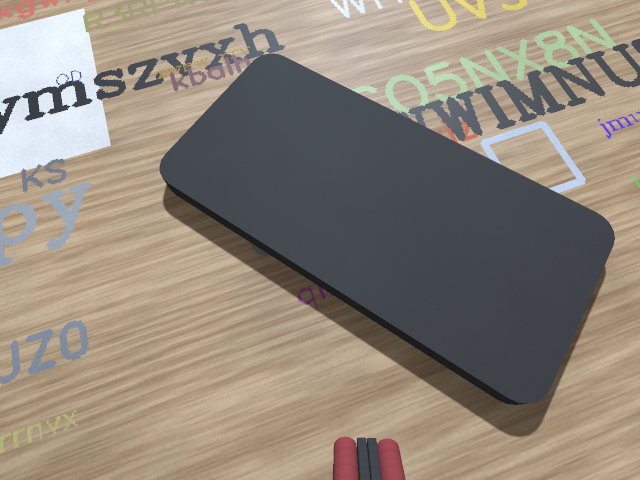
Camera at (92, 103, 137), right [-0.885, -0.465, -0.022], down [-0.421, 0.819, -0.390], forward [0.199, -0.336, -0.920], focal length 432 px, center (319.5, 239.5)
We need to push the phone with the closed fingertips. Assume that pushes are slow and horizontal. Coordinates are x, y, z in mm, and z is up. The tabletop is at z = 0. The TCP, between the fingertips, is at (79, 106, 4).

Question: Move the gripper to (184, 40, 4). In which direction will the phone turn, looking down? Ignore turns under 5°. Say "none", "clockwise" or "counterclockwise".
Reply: clockwise

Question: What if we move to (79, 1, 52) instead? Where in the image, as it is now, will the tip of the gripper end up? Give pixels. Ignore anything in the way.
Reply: (558, 63)
